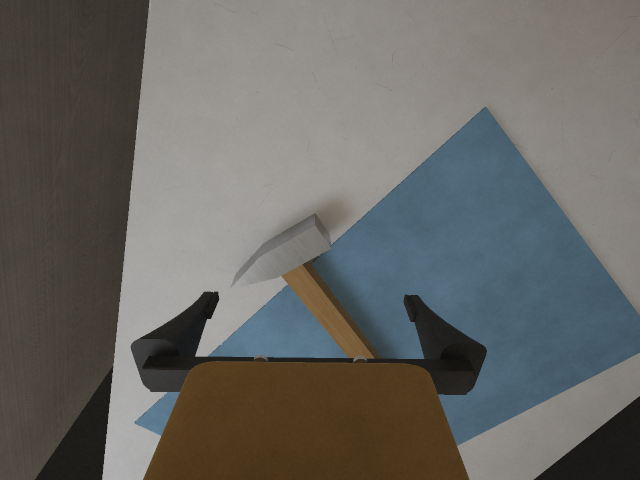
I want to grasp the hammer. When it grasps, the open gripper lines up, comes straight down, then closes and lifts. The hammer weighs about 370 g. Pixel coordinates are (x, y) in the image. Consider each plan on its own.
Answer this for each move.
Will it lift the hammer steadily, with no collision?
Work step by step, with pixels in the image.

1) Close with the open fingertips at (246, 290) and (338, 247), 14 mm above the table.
Way in: clear.
The fingers overlap it by 3 mm from their tips.
Width at the pads: 23 mm
Once gripped, the pads press on it head-on.
Weight: about 370 g
Center of mass: (296, 266), 2 mm horizontally from the middle of where it's gripped
The pads can hold that.
Answer: Yes.

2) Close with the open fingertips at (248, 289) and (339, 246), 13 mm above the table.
Way in: clear.
The fingers overlap it by 5 mm from their tips.
Width at the pads: 21 mm
Once gripped, the pads press on it head-on.
Weight: about 370 g
Center of mass: (296, 266), 1 mm horizontally from the middle of where it's gripped
The pads can hold that.
Answer: Yes.

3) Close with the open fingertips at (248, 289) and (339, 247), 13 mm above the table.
Way in: clear.
The fingers overlap it by 4 mm from their tips.
Width at the pads: 21 mm
Once gripped, the pads press on it head-on.
Weight: about 370 g
Center of mass: (296, 266), 2 mm horizontally from the middle of where it's gripped
The pads can hold that.
Answer: Yes.
